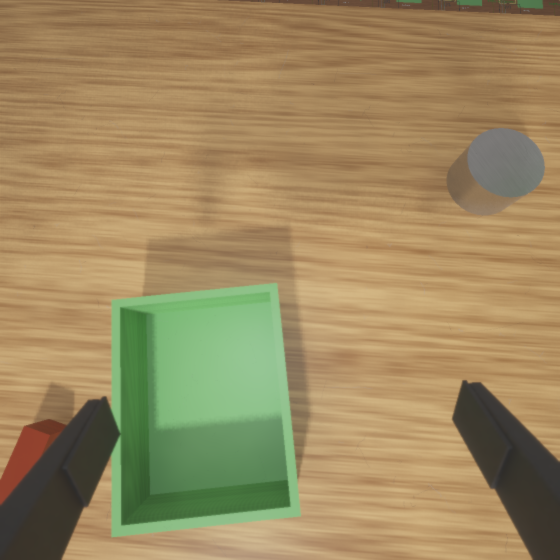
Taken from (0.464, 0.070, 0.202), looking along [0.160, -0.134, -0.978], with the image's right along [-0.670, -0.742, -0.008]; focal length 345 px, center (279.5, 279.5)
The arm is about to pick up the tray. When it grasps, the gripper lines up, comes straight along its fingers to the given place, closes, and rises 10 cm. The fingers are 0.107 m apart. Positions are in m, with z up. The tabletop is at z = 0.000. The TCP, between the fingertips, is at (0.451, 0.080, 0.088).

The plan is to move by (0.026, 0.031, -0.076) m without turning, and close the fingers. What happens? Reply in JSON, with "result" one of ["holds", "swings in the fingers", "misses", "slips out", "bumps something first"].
{"result": "holds"}

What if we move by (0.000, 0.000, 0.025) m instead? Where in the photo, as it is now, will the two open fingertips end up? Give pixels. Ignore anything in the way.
(63, 433) and (508, 413)

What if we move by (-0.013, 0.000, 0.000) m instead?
(138, 448) and (487, 433)

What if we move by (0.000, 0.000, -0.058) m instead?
(172, 393) and (396, 383)

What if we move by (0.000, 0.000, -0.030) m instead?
(150, 402) and (419, 390)

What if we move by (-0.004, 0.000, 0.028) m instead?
(66, 448) and (526, 427)

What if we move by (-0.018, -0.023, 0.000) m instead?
(207, 408) and (548, 393)

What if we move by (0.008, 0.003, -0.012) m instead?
(110, 395) and (416, 381)
